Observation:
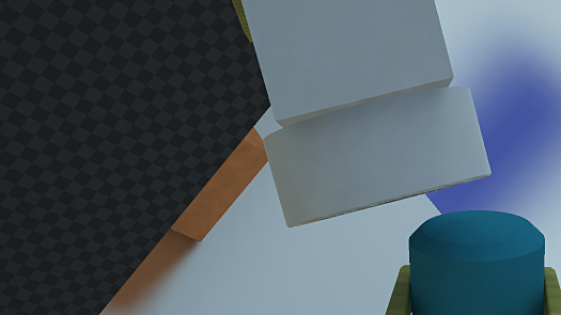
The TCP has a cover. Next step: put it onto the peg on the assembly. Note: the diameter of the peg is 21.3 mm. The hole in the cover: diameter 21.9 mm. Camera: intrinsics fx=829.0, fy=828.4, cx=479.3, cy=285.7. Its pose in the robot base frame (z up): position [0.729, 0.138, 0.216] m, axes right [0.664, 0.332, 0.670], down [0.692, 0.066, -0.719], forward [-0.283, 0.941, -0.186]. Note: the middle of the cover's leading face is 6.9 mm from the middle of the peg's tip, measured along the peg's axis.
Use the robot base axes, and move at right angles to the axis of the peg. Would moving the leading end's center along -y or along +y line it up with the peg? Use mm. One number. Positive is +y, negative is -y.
+12.3
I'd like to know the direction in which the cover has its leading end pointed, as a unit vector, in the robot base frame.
[0.80, 0.26, -0.54]
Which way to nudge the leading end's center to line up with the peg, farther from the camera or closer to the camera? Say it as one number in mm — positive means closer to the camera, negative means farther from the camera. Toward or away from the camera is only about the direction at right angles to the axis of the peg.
-9.1
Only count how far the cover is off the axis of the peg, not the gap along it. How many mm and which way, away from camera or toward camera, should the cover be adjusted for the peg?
9.1 mm away from the camera.
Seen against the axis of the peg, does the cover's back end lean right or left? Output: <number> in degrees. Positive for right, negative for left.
-13
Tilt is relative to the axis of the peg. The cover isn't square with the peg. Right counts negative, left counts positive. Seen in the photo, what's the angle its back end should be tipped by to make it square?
-13°
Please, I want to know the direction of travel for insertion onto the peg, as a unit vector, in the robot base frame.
[0.54, 0.41, -0.73]
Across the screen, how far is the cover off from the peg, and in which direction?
12.6 mm to the left
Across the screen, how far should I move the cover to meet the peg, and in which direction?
12.6 mm to the right
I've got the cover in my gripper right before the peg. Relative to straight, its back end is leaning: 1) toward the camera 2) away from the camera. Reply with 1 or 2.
2
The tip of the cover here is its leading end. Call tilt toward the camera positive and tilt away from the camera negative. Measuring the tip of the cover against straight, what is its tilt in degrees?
+16°
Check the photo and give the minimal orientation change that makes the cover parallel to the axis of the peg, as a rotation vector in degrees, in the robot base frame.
[2, 17, 11]
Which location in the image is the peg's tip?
(476, 226)
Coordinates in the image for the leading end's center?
(390, 201)
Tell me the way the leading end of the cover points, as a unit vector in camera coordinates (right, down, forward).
[0.25, 0.96, 0.12]
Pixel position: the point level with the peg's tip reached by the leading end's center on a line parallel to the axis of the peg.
(393, 247)
